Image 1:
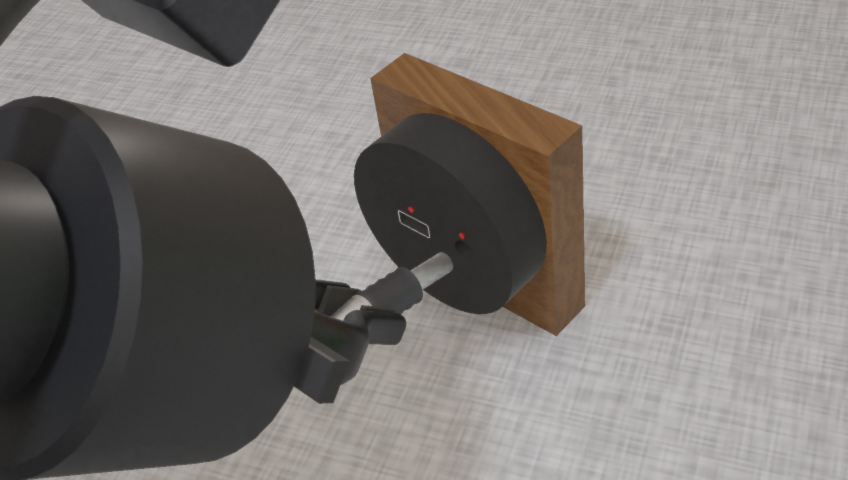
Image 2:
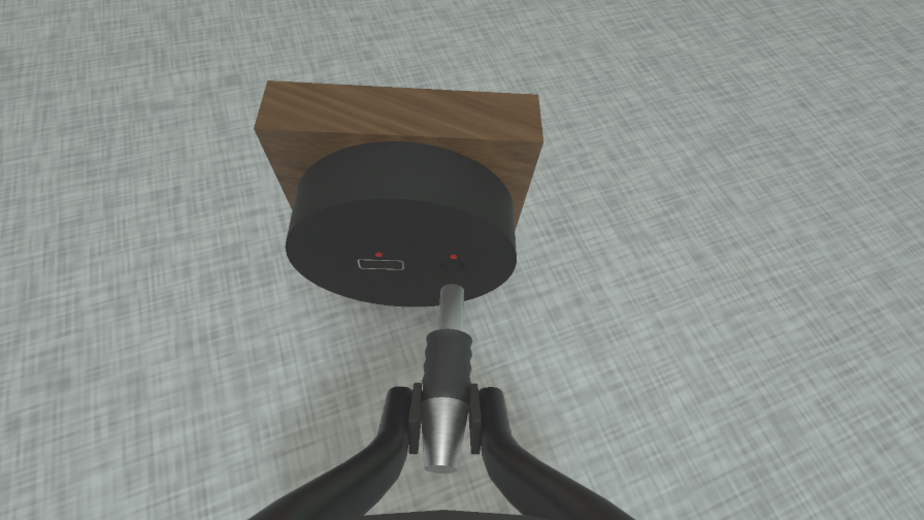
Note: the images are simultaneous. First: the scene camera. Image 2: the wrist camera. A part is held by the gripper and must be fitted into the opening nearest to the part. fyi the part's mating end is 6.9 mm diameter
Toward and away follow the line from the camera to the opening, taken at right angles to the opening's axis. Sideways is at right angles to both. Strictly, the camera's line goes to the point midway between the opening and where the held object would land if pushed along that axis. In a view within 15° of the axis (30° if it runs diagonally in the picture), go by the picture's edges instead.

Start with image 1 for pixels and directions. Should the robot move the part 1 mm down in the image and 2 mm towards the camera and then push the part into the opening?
No. That move goes the wrong way. Swing the part's back end 8° down in the image and 6° away from the camera, pivoting on its tip. Move the part 1 mm down in the image and 2 mm away from the camera. Then push it straight in.
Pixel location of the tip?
(445, 261)
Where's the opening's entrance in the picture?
(464, 250)
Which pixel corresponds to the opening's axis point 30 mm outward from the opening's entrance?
(401, 307)
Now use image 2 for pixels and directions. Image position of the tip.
(452, 290)
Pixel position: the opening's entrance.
(452, 266)
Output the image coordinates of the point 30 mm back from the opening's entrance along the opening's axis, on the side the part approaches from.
(451, 363)
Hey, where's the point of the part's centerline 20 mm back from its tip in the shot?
(448, 353)
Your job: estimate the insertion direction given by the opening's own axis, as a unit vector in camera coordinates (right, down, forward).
[0.00, -0.88, 0.47]
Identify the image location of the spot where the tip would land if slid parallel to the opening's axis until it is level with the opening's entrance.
(452, 263)
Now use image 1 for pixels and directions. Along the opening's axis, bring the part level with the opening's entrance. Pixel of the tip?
(463, 245)
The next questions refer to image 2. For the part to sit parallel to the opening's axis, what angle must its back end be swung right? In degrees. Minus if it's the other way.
3
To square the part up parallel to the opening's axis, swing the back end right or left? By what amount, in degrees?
3° right
